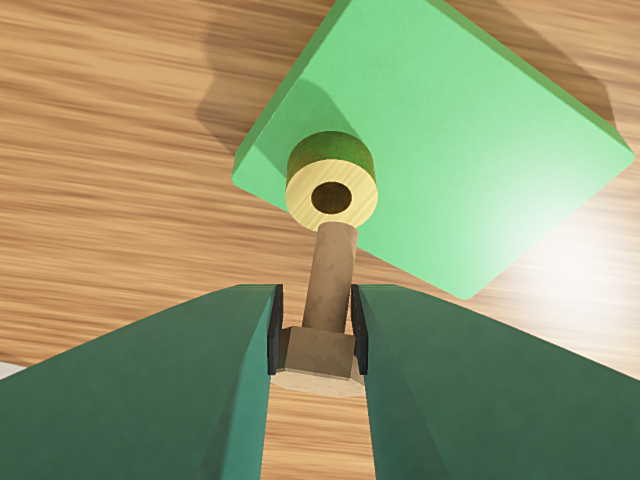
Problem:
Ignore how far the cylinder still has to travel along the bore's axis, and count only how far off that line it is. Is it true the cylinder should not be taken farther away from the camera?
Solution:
No

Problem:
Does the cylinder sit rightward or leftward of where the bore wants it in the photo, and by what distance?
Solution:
Rightward, 1.2 mm

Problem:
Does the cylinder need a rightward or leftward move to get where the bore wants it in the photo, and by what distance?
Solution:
Leftward, 1.2 mm

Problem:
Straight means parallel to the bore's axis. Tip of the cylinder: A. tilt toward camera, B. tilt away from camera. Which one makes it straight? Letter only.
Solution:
B

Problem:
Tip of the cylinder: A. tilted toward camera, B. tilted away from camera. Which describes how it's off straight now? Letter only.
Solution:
A

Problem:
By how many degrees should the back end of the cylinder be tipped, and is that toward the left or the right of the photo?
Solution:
10.1°, toward the right.

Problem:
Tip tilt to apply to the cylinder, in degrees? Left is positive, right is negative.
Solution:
+10.1°
